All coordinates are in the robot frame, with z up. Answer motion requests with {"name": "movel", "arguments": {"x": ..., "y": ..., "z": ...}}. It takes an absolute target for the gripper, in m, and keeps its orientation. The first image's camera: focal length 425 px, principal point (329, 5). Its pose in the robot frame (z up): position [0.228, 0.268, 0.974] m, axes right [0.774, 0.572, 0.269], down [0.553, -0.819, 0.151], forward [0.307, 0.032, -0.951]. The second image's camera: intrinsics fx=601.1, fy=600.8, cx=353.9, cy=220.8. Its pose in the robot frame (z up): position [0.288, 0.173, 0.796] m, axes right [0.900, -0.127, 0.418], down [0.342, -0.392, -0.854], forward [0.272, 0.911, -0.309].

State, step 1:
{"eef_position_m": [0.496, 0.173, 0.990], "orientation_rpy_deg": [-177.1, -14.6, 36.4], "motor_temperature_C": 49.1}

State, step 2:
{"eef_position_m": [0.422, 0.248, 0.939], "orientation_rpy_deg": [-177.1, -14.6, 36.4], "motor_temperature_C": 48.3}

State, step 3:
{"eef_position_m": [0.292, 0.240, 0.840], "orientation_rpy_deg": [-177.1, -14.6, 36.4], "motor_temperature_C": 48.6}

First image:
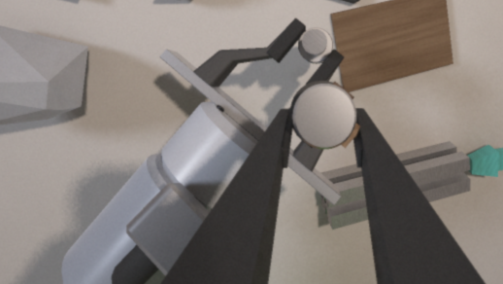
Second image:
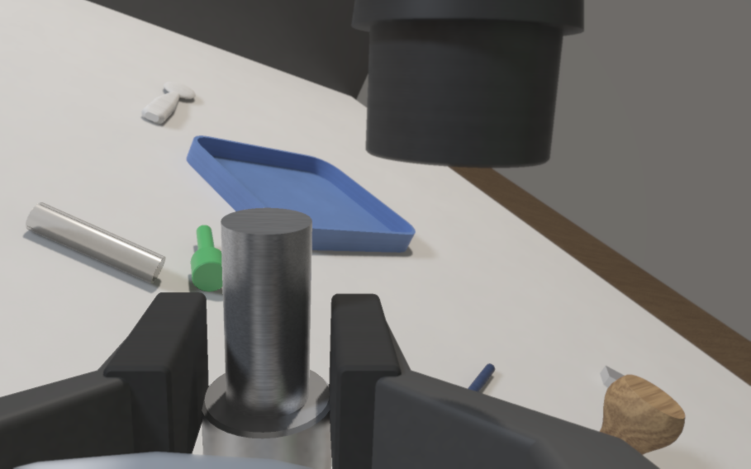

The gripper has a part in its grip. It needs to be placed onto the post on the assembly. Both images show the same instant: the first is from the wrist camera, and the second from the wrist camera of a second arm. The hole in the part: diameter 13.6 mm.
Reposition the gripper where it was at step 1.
{"name": "movel", "arguments": {"x": 0.496, "y": 0.173, "z": 0.990}}
